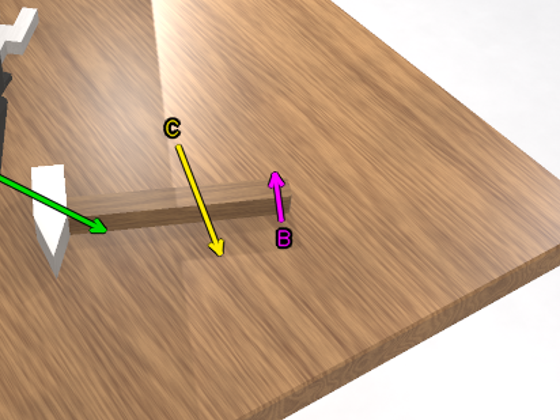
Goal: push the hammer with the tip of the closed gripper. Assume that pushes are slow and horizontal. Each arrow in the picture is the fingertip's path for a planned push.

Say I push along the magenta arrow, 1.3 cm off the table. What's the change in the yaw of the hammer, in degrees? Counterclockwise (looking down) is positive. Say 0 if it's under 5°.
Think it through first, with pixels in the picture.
The push goes from [281, 220] to [274, 174].
In the picture, it goes mostly up.
The center of mass is at [65, 211].
The push's line passes right of the center of mass.
Pushing up, right of the center of mass, turns it counterclockwise.
Answer: 13
